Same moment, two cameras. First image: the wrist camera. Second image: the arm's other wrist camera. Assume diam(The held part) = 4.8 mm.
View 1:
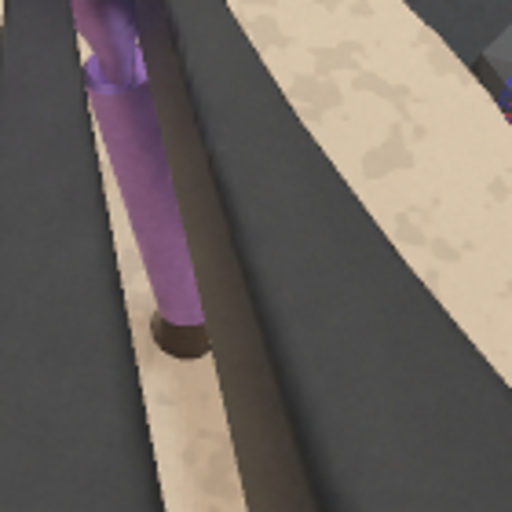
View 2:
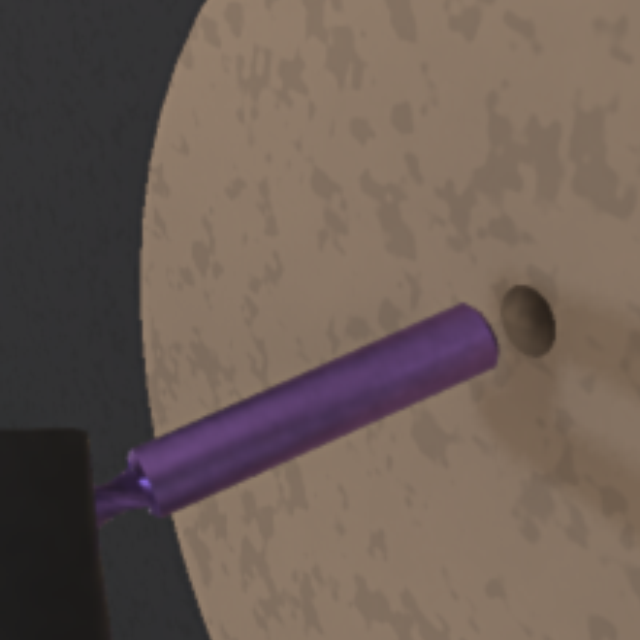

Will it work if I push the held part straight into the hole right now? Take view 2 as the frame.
Not yet. Swing the held part's tail end 8 degrees up in the image and 19 degrees toward the camera, pivoting on its leading end. Then slide it straight in.
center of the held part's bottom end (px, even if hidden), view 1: (190, 303)
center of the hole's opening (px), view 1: (183, 329)
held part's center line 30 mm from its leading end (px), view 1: (99, 10)
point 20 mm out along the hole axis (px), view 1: (221, 186)
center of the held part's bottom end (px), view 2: (482, 333)
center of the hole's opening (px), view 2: (527, 321)
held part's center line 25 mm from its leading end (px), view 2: (142, 485)
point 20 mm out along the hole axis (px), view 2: (283, 389)
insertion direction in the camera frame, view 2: [0.90, -0.18, 0.39]
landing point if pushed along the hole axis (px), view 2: (527, 320)
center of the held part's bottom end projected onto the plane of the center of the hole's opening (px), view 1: (183, 328)
